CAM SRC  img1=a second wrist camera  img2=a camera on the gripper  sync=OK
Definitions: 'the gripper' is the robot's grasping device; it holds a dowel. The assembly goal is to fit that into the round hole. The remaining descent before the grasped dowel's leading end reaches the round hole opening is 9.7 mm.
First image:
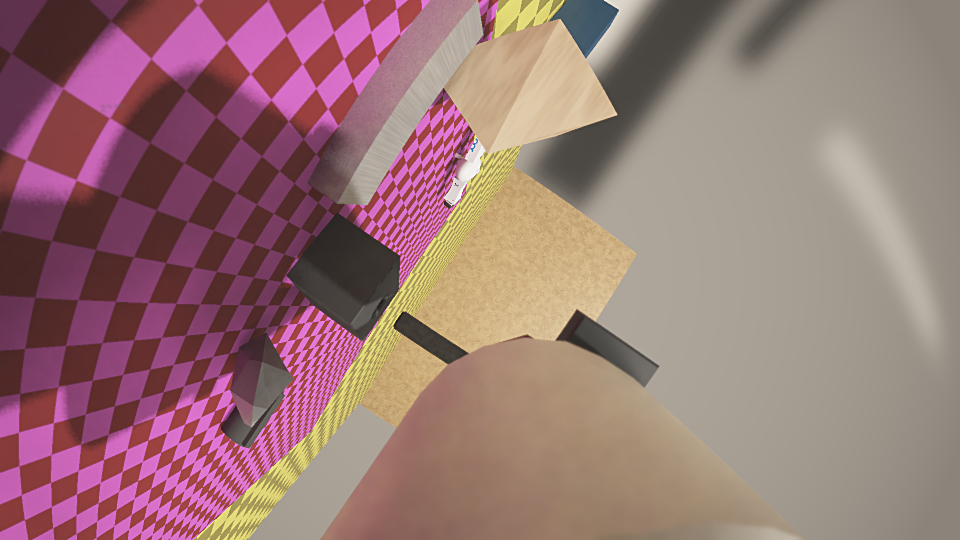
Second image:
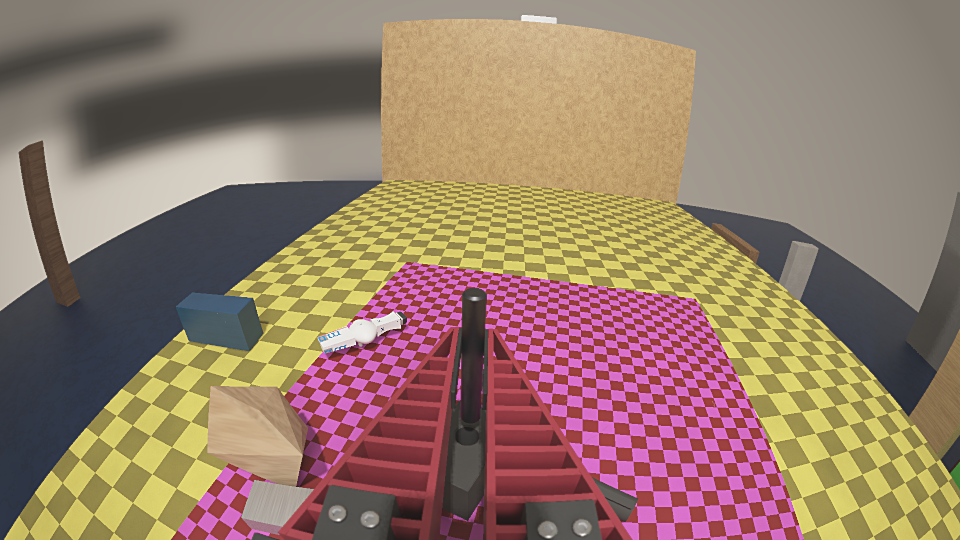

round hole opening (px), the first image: (380, 306)
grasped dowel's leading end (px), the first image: (397, 318)
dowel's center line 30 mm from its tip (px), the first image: (451, 354)
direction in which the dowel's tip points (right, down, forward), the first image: [-0.83, -0.56, -0.06]
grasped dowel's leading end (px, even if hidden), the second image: (470, 417)
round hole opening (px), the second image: (467, 435)
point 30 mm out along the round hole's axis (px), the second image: (467, 395)
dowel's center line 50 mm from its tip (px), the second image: (473, 338)
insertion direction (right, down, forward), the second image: [-0.05, 0.90, 0.44]
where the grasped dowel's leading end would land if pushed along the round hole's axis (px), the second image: (470, 429)
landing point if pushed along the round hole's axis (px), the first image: (381, 307)
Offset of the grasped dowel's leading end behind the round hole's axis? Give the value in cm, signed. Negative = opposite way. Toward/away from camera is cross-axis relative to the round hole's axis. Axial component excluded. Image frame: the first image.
0.43
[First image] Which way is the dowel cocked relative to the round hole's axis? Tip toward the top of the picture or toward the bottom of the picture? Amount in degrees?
0 deg
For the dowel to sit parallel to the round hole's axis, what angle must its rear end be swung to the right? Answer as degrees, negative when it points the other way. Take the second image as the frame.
0
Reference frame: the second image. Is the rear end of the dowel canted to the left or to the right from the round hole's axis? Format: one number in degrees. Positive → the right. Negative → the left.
0
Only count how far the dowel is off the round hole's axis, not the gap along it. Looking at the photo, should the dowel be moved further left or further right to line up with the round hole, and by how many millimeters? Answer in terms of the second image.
Further left, 1.5 mm
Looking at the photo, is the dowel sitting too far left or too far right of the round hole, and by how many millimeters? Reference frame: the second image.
Too far right, 1.5 mm
